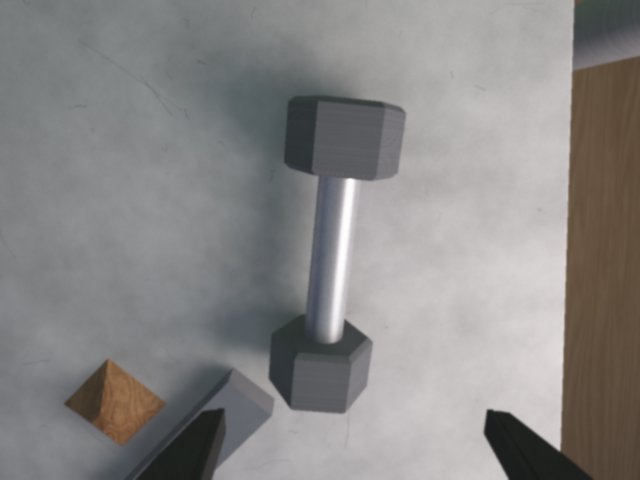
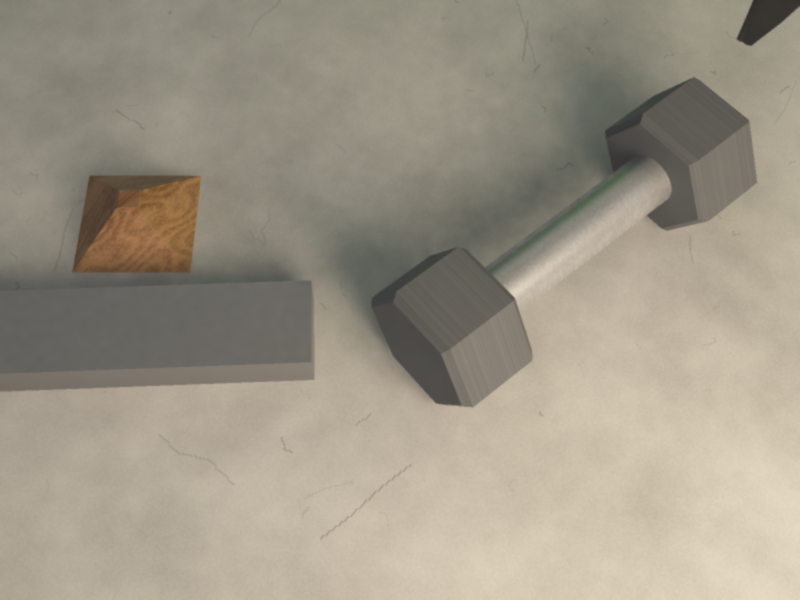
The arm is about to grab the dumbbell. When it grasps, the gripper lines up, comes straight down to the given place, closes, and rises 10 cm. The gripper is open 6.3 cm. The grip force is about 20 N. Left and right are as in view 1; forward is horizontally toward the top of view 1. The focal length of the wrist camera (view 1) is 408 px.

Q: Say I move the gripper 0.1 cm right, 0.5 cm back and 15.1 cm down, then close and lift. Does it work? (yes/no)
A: yes

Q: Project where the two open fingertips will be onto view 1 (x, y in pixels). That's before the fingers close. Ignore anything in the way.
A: (282, 254) and (386, 255)
